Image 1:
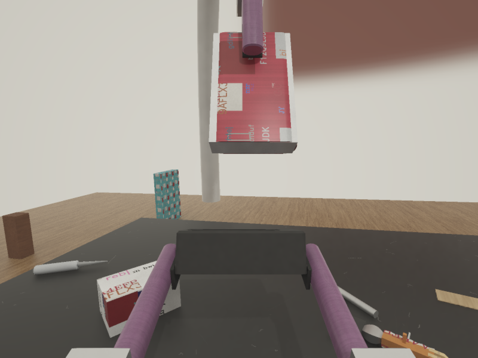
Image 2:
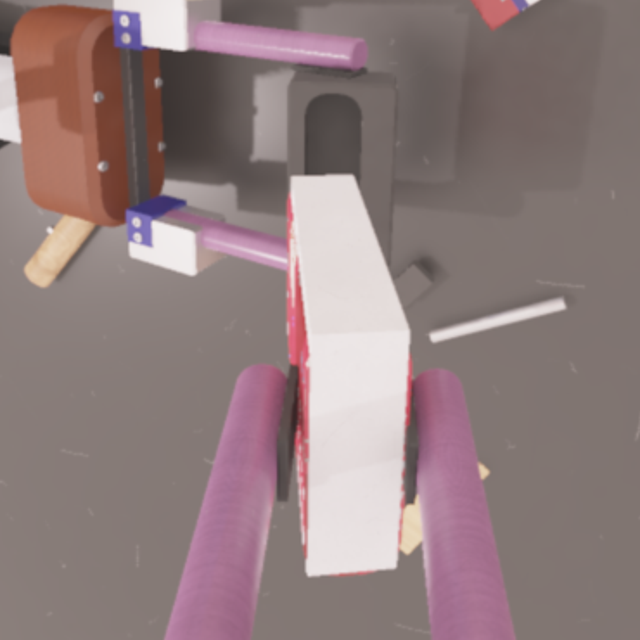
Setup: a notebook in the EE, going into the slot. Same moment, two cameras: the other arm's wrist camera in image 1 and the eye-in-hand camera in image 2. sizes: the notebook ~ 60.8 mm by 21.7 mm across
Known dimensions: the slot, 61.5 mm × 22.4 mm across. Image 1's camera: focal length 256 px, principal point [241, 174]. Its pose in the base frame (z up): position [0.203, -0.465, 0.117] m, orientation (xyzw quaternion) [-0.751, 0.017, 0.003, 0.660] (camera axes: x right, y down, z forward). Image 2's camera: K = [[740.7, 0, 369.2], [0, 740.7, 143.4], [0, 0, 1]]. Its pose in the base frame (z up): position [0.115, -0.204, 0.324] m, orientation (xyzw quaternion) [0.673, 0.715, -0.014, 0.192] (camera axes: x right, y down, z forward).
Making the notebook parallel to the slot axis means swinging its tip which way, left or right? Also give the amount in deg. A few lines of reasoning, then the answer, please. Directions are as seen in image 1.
Tip at [253, 148]
50 mm back along its center line: [252, 88]
If it were straight, that would be at [252, 82]
The difference has a component of 0.0 px left
At about 1.33 px/mm, that's 0.0 / 1.33 = 0.0 mm
Its tail end leans asin(0.0 / 50) = 0° that way
=> 0 degrees
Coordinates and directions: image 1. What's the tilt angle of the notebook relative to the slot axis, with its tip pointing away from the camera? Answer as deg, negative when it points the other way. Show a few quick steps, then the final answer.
Tip at [253, 148]
50 mm back along its center line: [252, 88]
If it were straight, that would be at [252, 82]
The difference has a component of 4.7 px away from the camera
At about 0.69 px/mm, that's 4.7 / 0.69 = 6.8 mm
Its tail end leans asin(6.8 / 50) = 8° that way, so its tip points towards the camera
=> -8
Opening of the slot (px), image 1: [233, 229]
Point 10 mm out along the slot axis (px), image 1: [233, 214]
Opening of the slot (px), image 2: [332, 169]
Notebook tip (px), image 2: [320, 263]
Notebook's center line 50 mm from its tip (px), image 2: [335, 346]
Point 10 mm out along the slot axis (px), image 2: [331, 177]
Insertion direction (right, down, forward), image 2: [-0.01, -0.29, 0.96]
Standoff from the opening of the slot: 56.8 mm
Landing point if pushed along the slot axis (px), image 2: [328, 200]
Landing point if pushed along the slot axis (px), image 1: [254, 229]
